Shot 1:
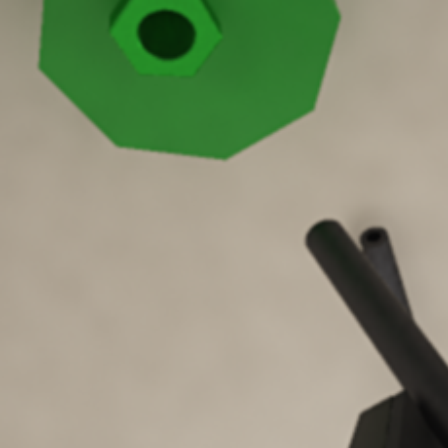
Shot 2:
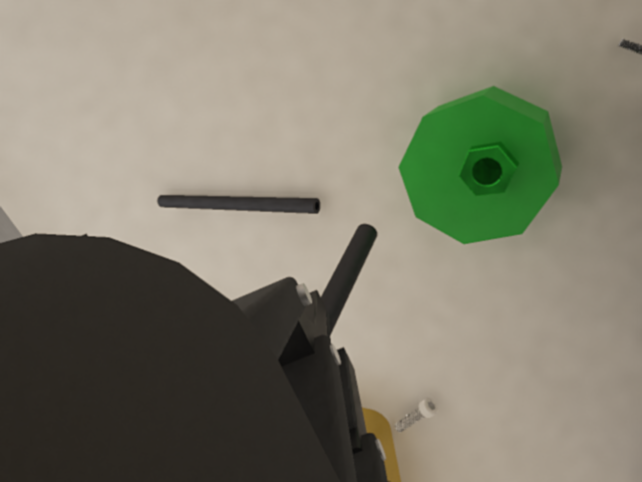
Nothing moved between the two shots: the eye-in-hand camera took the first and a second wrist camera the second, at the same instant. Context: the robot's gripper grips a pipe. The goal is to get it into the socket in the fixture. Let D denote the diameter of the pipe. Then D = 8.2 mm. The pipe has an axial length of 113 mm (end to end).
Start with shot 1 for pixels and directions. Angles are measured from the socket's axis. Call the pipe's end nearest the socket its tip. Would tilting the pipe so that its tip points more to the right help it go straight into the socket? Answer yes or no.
yes

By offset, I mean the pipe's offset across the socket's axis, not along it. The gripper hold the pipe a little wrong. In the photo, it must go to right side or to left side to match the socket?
Left side

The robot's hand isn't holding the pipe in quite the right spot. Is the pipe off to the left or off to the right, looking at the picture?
It's off to the right.

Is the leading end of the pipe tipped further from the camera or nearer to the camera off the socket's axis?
Further

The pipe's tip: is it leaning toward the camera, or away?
away

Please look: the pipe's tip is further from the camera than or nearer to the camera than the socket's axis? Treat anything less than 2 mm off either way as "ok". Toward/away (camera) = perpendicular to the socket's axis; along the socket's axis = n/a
Further

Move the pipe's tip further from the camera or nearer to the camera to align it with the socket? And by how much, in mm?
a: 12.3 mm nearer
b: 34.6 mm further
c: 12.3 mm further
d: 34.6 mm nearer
d
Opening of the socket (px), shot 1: (166, 35)
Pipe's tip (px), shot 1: (324, 236)
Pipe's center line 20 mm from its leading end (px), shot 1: (366, 295)
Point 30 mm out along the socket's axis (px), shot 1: (171, 127)
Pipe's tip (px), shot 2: (367, 232)
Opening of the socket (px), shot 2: (486, 172)
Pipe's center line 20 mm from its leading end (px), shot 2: (349, 267)
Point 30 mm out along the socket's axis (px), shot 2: (469, 200)
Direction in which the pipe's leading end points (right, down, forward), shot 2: [0.39, -0.64, 0.67]
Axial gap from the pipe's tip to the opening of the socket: 22.9 mm
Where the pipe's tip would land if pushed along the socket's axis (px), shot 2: (388, 210)
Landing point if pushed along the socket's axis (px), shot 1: (308, 167)

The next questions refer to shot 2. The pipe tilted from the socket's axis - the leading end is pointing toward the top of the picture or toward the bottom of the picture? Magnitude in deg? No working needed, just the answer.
14 degrees up
